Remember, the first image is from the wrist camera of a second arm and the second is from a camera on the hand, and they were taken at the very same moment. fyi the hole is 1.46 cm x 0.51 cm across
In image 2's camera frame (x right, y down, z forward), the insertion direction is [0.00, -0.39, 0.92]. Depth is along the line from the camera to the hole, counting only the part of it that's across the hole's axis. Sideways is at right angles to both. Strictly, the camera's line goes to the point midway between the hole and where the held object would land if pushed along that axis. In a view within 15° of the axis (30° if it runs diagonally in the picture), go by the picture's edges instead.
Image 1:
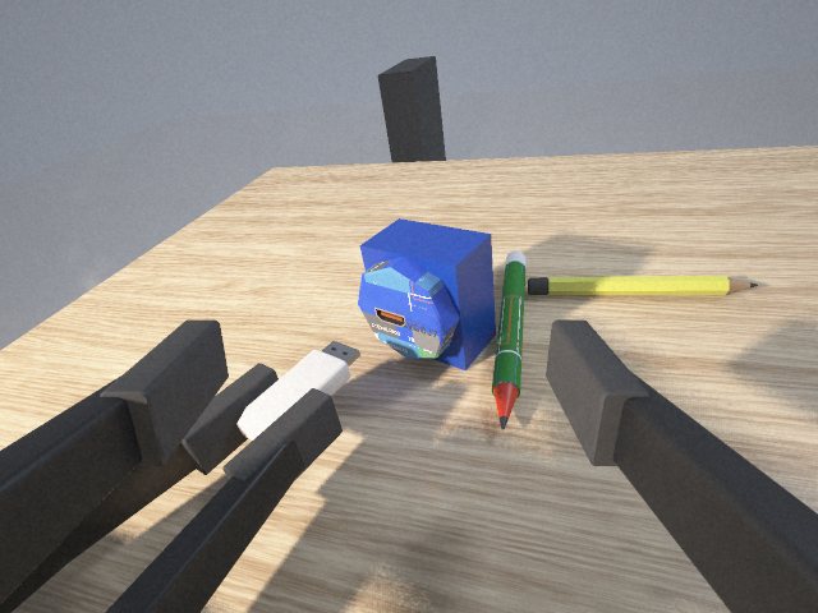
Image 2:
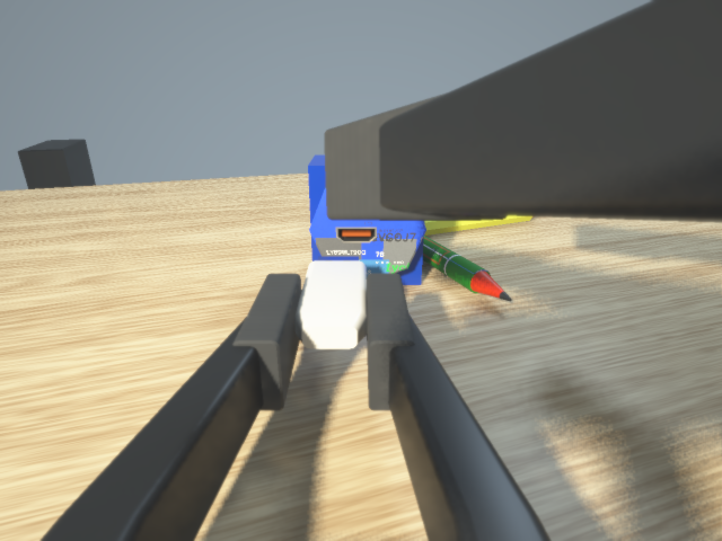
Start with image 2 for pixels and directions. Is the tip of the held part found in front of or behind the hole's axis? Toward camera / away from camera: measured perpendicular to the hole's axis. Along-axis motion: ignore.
behind
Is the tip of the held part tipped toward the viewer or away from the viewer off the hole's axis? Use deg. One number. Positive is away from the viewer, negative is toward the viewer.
-1
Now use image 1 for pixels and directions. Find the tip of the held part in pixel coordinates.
[347, 349]
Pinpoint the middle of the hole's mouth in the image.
[390, 317]
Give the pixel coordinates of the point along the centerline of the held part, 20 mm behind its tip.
[312, 380]
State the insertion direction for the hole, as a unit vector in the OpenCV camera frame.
[0.57, -0.54, 0.62]
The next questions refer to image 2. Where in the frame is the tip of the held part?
[338, 262]
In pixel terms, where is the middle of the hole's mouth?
[356, 234]
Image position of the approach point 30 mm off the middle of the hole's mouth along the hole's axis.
[355, 263]
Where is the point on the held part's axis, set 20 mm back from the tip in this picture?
[335, 286]
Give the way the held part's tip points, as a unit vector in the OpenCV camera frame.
[0.00, -0.40, 0.92]
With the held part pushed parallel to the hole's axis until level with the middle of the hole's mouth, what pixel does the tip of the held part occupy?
[341, 242]
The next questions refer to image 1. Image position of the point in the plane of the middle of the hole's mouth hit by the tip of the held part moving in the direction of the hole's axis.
[380, 320]
